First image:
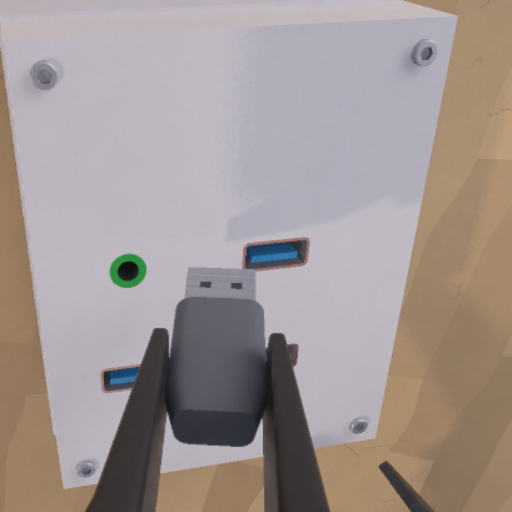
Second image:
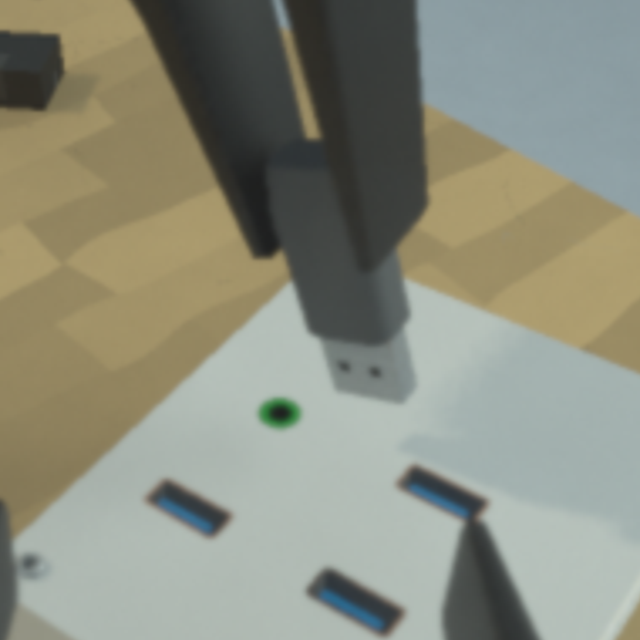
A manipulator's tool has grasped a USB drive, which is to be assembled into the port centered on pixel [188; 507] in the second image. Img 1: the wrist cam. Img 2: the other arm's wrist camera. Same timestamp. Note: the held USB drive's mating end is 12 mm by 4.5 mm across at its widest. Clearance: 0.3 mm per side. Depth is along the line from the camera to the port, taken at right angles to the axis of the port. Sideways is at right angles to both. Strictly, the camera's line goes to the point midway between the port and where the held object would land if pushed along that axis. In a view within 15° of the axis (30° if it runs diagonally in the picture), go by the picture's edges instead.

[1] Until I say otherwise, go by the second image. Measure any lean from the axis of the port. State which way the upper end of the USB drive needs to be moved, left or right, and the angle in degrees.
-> Right, 18 degrees

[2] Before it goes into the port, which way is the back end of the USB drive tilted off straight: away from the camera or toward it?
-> The back end is tilted 4° away from the camera.

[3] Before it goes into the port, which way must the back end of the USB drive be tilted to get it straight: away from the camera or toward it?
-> The back end must be tilted 4° toward the camera.

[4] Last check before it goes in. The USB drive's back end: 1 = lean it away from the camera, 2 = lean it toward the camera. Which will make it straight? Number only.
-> 2

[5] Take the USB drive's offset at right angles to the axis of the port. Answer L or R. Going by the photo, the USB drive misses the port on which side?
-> R

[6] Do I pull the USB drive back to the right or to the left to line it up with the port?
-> left

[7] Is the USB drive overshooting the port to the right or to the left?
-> right

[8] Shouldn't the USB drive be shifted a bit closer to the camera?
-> Yes
